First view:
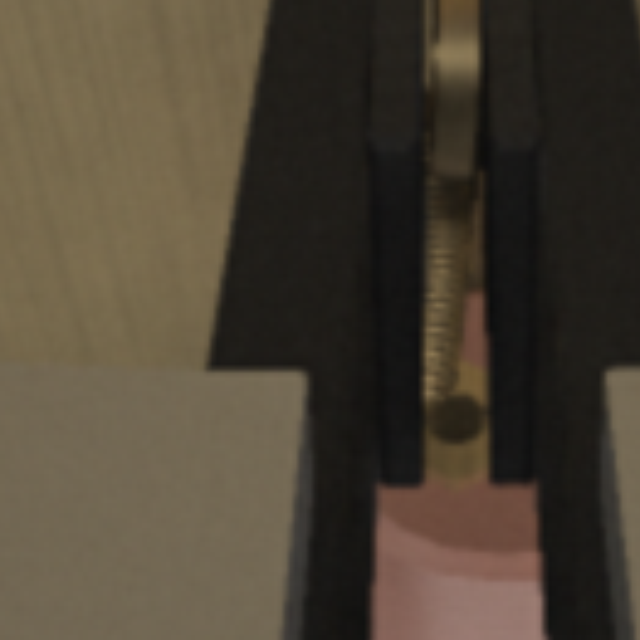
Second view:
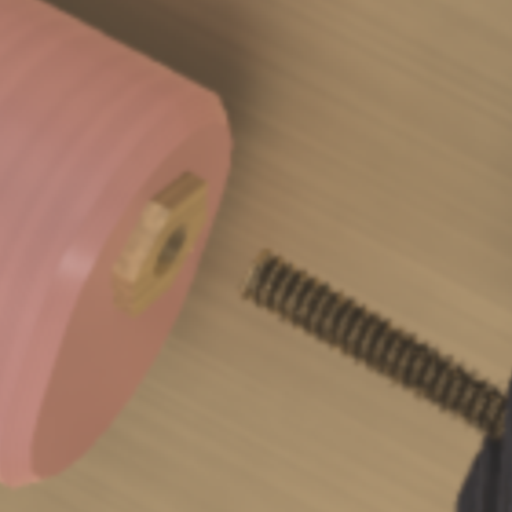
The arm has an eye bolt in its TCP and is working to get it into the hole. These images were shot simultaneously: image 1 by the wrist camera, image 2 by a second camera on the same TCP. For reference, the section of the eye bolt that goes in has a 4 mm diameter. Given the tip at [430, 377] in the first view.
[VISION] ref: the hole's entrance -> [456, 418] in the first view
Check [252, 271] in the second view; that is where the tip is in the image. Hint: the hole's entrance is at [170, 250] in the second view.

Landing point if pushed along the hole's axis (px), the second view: [177, 230]
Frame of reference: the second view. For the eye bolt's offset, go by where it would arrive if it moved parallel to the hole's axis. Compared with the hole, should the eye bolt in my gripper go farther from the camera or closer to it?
It should go farther from the camera.
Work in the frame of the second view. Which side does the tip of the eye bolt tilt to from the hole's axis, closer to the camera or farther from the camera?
Closer
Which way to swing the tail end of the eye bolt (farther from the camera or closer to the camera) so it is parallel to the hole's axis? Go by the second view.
Closer
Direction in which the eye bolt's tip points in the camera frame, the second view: [-0.87, -0.50, 0.03]
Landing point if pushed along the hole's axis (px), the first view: [431, 419]
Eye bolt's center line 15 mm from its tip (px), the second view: [445, 384]
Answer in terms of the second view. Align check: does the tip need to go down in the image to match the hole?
Yes
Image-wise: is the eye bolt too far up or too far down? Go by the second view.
Too far up
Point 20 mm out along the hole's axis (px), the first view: [454, 261]
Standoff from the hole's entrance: 5.9 mm
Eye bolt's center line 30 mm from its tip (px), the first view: [452, 90]
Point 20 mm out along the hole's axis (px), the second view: [428, 391]
